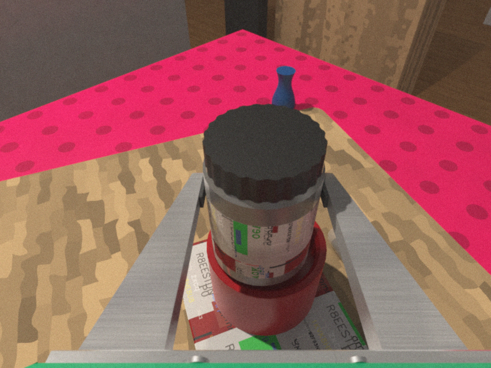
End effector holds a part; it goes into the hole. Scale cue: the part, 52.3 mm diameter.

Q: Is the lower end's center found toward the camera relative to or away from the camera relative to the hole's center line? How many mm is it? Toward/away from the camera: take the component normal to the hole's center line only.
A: 4 mm toward
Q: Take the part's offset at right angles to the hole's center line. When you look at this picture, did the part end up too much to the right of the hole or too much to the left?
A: left
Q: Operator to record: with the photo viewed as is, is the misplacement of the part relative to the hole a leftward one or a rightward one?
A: Leftward
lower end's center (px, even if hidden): (260, 244)
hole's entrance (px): (266, 242)
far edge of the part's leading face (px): (262, 211)
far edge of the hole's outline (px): (267, 204)
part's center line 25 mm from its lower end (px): (261, 215)
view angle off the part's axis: 34.8°
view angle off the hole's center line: 35.2°
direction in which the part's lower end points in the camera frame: [0.00, 0.70, 0.71]
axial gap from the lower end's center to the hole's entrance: 3 mm
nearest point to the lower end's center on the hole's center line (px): (266, 238)
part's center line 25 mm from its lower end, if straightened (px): (261, 215)
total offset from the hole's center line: 5 mm
